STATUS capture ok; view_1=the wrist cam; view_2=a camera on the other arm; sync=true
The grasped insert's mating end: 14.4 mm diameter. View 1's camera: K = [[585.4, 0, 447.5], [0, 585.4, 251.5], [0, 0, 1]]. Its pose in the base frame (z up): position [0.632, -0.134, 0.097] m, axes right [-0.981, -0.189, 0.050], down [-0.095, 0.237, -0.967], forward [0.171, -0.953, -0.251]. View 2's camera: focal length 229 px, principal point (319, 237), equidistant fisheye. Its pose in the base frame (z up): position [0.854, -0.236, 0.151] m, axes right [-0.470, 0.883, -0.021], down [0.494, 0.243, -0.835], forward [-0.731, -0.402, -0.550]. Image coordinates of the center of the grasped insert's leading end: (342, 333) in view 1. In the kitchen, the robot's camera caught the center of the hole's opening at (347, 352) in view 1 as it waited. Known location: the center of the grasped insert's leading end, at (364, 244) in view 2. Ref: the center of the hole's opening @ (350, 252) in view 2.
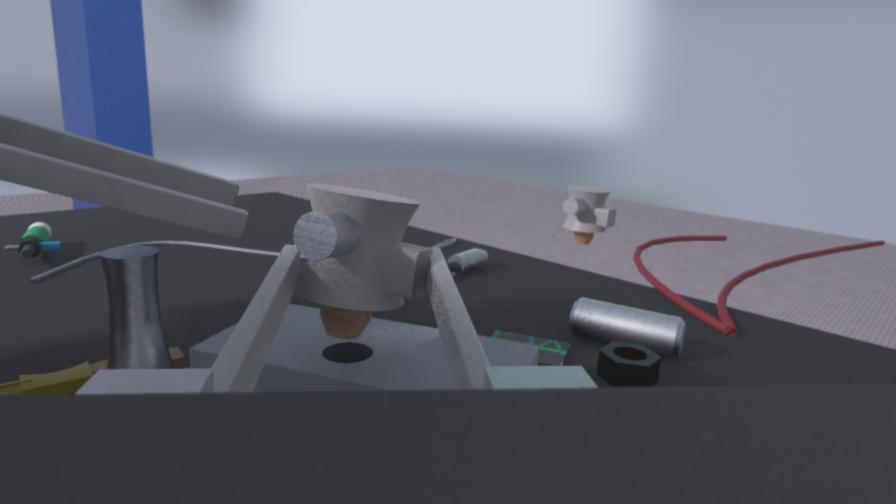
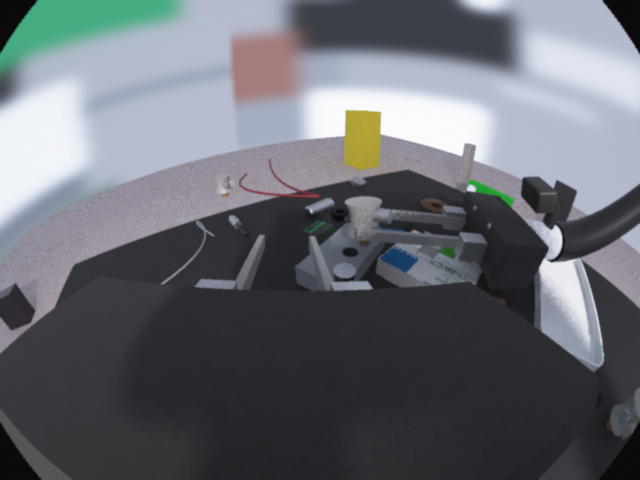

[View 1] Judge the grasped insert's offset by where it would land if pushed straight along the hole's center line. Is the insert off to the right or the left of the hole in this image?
The left
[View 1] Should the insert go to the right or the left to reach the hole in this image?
The right
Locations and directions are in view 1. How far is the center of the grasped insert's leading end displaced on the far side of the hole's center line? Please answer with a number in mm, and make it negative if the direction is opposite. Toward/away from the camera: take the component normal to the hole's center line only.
-12.2
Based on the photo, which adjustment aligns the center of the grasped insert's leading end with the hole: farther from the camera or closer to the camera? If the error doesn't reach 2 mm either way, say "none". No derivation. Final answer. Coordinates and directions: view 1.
Farther
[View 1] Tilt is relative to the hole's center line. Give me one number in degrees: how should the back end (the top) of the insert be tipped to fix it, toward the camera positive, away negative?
+5°
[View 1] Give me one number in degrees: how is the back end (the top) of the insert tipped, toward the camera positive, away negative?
-5°
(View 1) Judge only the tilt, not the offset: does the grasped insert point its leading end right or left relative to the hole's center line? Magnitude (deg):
Left, 8°
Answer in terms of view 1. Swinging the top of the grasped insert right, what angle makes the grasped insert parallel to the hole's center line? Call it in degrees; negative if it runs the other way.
-8
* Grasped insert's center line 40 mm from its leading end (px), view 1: (364, 194)
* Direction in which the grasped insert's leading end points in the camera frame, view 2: [0.09, 0.91, 0.42]
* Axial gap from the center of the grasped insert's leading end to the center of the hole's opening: 11.3 mm
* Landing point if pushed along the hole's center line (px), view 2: (363, 253)
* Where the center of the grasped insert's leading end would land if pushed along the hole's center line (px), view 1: (342, 370)
